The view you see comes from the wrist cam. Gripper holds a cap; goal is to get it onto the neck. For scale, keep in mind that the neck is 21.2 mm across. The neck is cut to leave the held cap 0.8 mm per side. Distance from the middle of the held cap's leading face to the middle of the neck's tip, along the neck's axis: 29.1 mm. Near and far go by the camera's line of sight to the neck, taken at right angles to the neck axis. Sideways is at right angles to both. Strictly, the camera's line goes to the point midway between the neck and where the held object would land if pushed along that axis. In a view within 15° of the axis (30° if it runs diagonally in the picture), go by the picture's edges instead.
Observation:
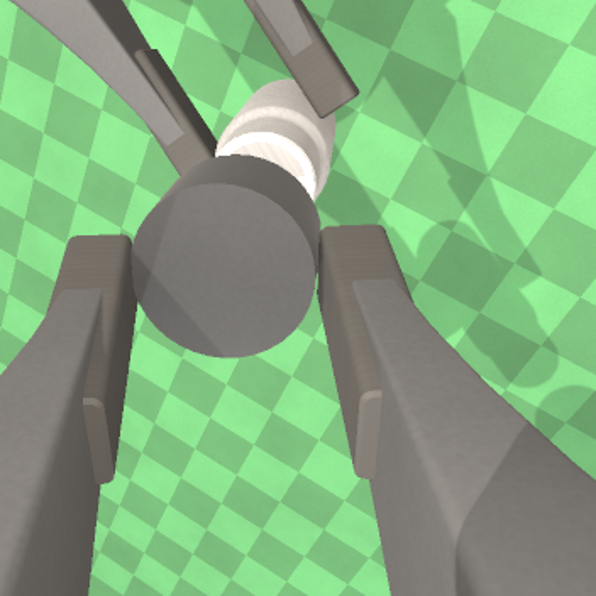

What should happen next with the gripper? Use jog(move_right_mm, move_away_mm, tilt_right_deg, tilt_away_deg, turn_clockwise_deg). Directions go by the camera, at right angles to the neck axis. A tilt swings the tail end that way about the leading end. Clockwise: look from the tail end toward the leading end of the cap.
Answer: jog(0.2, -0.1, 0, 0, 0)
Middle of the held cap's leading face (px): (238, 234)
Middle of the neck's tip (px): (261, 186)
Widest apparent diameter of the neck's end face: 105 px
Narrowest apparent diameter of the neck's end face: 100 px
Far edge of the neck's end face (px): (241, 230)
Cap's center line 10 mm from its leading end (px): (228, 256)
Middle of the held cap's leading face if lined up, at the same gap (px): (239, 234)
